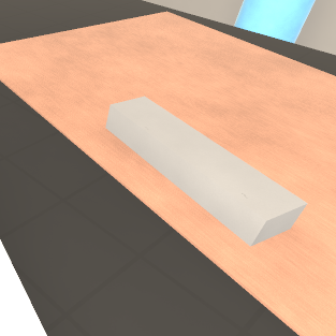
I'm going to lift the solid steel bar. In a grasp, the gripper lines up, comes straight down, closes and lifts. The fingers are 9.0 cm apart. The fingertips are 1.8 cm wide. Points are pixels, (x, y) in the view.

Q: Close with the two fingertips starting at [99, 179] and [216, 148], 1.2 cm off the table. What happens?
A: It's held firmly, and lifts cleanly.
